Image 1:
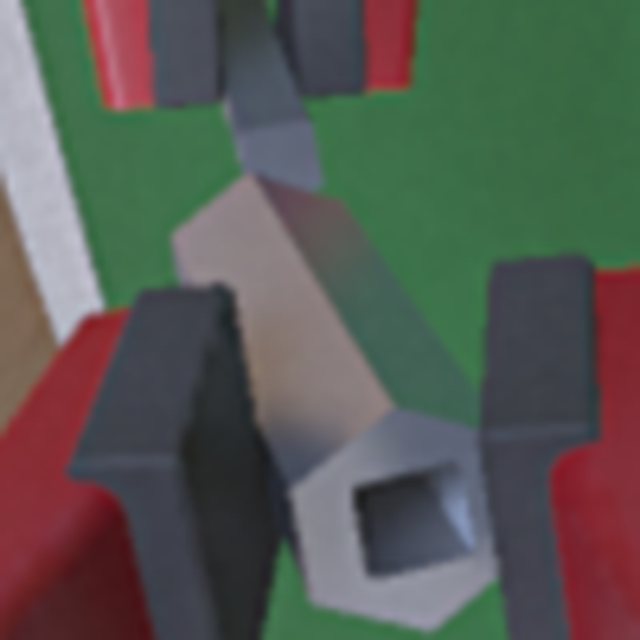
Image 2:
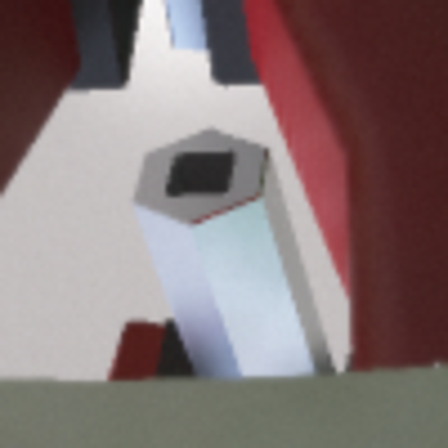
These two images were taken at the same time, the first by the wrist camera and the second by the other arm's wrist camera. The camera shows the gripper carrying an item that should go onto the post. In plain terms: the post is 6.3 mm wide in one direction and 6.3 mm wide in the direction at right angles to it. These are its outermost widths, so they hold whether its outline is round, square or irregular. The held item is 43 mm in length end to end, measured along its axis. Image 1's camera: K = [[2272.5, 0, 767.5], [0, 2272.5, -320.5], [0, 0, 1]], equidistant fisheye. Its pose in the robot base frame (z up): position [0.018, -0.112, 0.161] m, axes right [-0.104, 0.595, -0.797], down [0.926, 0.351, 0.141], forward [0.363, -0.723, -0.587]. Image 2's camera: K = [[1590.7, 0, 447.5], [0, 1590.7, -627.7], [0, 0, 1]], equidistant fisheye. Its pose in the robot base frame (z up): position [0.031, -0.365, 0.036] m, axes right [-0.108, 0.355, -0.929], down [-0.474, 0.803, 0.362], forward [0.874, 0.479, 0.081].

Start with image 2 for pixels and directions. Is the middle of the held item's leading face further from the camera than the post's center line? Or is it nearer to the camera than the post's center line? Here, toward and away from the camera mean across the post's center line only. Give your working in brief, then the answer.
Image 2: leading end at (200, 173), post at (210, 29)
Image 1: leading end at (264, 264), post at (280, 160)
Let g be the gap along the axis, d the offset away from image 2's camera, and s the offset to the right in image 2
s ≈ -3.6 mm
In image 2 it looks 14.9 mm out along the axis: 0.78 g - 0.62 d - 0.01 s = 14.9
In image 1 it looks 7.1 mm out along the axis: 0.38 g + 0.84 d + 0.38 s = 7.1
Solving: g = 19.9 mm, d = 1.1 mm
=> Further
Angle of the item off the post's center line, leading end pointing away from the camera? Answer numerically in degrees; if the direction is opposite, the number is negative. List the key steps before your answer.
Leading end at (200, 173)
30 mm back along its center line: (262, 358)
If it were straight, that would be at (239, 353)
The difference has a component of 9.6 px nearer to the camera
At about 6.45 px/mm, that's 9.6 / 6.45 = 1.5 mm
Its tail end leans asin(1.5 / 30) = 3° that way, so its leading end points further from the camera
=> +3
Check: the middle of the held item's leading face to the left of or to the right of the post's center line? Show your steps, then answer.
Leading end at (200, 173), post at (210, 29)
Gap along the axis ≈ 19.9 mm
Pushed straight on, it lands at (171, 27)
Its miss has a component of 37.3 px to the left
Scale that way ≈ 10.44 px/mm
Offset = 37.3 / 10.44 = 3.6 mm
=> Left
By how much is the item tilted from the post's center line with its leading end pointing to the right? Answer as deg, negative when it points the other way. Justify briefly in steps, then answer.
Leading end at (200, 173)
30 mm back along its center line: (262, 358)
If it were straight, that would be at (239, 353)
The difference has a component of 20.7 px to the right
At about 8.83 px/mm, that's 20.7 / 8.83 = 2.3 mm
Its tail end leans asin(2.3 / 30) = 4° that way, so its leading end points to the left
=> -4
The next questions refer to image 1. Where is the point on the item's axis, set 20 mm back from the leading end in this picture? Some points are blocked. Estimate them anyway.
(323, 368)
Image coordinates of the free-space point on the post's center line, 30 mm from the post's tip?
(331, 308)
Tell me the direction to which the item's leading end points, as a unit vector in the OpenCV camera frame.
[-0.40, -0.12, 0.91]
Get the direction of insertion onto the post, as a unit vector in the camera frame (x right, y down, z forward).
[-0.32, -0.16, 0.93]
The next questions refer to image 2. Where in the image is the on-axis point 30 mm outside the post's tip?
(249, 241)
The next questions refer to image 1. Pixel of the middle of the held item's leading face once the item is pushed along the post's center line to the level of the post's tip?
(237, 170)
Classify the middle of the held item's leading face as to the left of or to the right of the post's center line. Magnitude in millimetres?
3.8 mm left
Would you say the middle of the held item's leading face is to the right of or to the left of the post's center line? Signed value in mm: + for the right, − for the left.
-3.8
